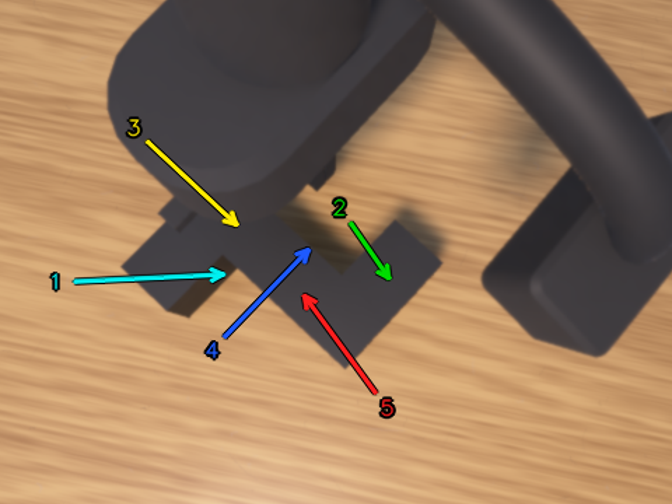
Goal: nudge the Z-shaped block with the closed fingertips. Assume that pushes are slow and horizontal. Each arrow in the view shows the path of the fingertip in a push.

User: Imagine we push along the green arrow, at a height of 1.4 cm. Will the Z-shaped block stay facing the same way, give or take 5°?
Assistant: No.
